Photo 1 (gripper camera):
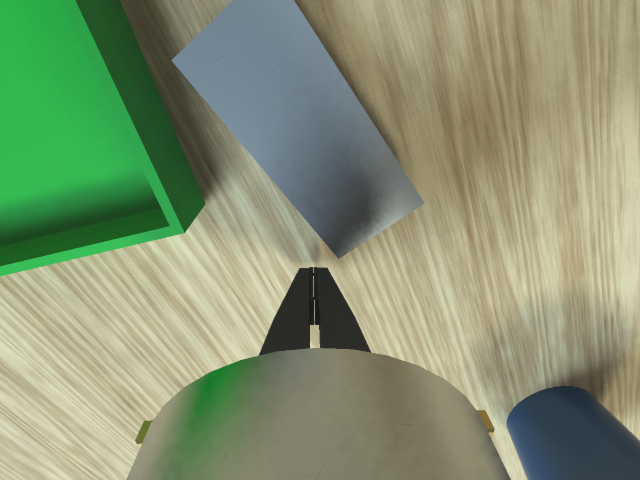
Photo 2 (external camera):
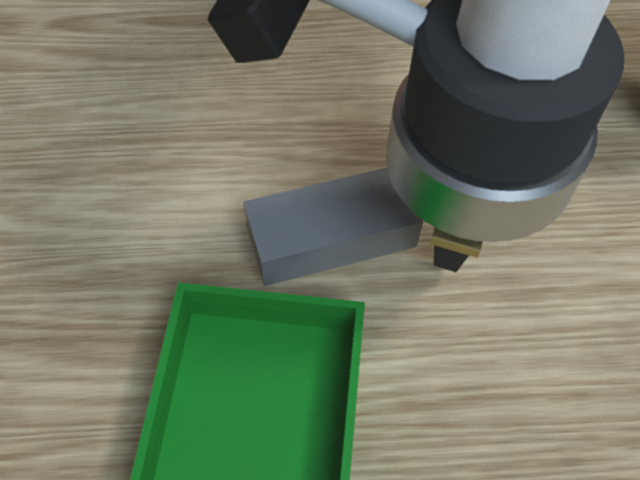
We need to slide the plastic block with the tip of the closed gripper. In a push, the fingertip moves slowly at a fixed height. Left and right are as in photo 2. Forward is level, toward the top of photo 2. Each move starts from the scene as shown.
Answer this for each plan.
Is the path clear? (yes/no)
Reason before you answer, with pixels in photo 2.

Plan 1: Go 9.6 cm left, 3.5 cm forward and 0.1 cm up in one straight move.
Path of the gripper's tip: (447, 260) to (270, 203)
Height above the table: 1.2 cm to 1.3 cm
After 1.3 cm, a finger hits the plastic block at (418, 222).
Answer: no

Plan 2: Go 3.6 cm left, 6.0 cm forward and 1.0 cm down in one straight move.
Path of the gripper's tip: (447, 260) to (373, 180)
Height above the table: 1.2 cm to 0.2 cm
After 1.5 cm, a finger hits the plastic block at (422, 220).
Answer: no
